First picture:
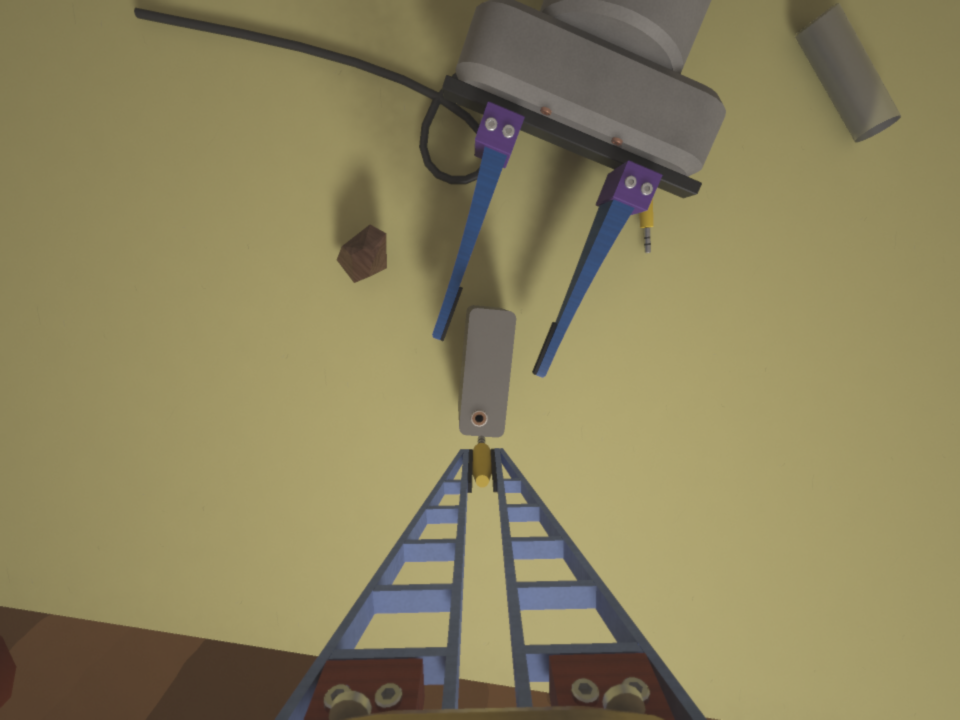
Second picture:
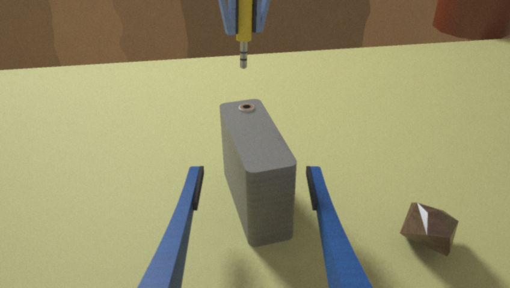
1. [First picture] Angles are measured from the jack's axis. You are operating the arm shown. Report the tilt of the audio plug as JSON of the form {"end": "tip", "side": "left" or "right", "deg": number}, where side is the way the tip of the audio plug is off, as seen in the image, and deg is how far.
{"end": "tip", "side": "right", "deg": 3.6}

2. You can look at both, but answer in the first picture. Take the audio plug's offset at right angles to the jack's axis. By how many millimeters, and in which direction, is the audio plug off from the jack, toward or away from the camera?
4 mm away from the camera

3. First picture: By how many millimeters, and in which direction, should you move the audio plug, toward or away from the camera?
4 mm toward the camera

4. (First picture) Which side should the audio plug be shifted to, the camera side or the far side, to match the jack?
The camera side, 4 mm.

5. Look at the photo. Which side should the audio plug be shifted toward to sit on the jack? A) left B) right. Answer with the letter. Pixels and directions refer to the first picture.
B

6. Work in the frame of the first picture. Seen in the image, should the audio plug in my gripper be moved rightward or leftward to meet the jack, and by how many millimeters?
Rightward, 1 mm
